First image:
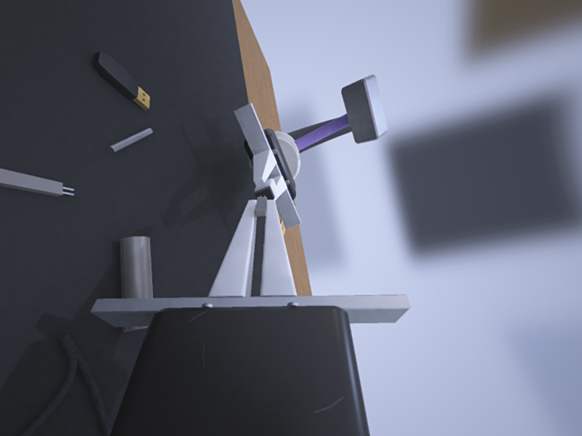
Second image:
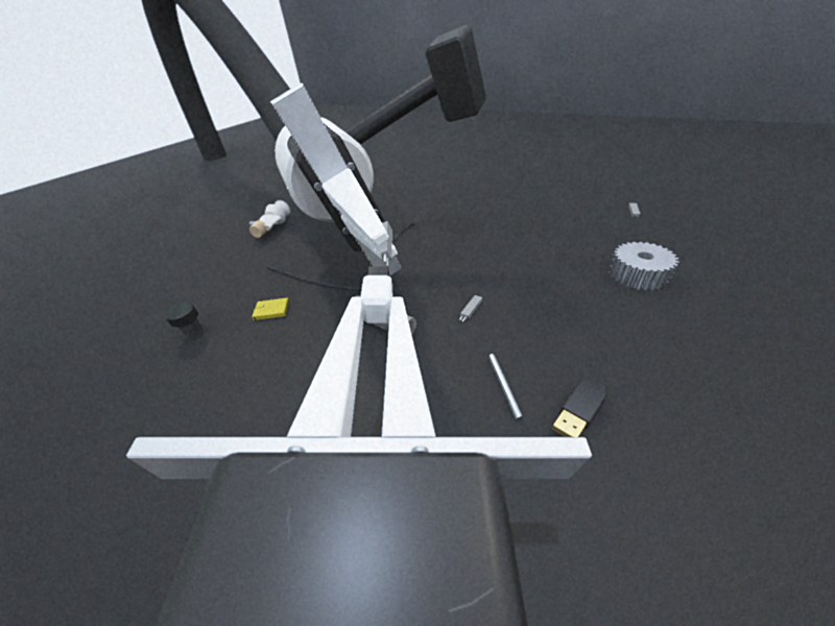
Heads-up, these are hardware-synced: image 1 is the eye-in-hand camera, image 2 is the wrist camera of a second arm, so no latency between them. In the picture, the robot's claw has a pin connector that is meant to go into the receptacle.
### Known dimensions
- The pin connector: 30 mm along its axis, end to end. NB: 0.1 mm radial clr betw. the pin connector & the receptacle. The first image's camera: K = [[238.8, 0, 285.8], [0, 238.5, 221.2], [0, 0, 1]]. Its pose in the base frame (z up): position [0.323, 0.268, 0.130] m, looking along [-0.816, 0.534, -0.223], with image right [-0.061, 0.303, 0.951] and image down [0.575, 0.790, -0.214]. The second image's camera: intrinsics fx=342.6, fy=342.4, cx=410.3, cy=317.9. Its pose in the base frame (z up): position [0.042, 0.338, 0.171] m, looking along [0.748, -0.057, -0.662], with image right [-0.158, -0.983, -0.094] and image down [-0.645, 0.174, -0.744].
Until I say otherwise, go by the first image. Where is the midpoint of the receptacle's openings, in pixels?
(264, 196)
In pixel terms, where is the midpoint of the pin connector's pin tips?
(262, 196)
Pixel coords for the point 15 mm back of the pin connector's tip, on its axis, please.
(261, 204)
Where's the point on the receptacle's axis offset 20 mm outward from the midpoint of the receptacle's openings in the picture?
(261, 206)
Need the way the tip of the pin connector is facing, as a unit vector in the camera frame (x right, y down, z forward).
[-0.05, -0.42, 0.91]
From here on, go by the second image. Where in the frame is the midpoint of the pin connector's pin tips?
(386, 264)
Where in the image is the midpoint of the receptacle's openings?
(379, 276)
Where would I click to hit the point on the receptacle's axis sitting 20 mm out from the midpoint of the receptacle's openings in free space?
(382, 250)
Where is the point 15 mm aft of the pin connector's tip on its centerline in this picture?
(386, 244)
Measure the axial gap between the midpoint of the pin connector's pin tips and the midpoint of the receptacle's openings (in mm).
8.0 mm
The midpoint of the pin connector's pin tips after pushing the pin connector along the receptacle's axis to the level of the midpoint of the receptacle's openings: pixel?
(385, 275)
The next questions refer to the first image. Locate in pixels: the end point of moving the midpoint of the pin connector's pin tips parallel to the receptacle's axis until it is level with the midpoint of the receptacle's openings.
(263, 192)
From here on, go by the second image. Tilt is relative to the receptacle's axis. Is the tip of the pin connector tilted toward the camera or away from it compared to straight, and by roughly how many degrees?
Away from the camera, 4°
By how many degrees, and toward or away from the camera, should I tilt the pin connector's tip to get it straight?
4 degrees, toward the camera.
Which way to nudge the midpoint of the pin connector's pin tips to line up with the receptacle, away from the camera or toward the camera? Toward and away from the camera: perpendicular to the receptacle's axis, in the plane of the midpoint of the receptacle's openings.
away
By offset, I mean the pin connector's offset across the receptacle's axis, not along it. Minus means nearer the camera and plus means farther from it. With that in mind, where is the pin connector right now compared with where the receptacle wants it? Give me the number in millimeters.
-1.2 mm
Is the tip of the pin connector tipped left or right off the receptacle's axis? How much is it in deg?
right, 2 degrees
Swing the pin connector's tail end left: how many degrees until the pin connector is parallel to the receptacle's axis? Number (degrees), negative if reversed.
-2
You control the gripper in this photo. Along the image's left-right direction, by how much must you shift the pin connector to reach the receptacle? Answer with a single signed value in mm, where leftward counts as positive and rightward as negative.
+2.6 mm
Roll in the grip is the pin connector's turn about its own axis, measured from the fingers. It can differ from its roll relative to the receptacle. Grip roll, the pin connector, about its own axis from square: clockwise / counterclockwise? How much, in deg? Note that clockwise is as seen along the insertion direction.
Can't tell exactly from this view: somewhere between 17 degrees clockwise and 24 degrees counterclockwise. I'd look again from closer, or from another side.
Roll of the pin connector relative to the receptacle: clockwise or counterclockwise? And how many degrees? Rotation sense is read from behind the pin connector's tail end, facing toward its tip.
Hard to tell from this view: somewhere between 33 degrees clockwise and 9 degrees counterclockwise. A closer look or another angle would help.
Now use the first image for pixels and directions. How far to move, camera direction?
2.6 mm away from the camera.
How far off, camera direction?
2.6 mm too close to the camera.
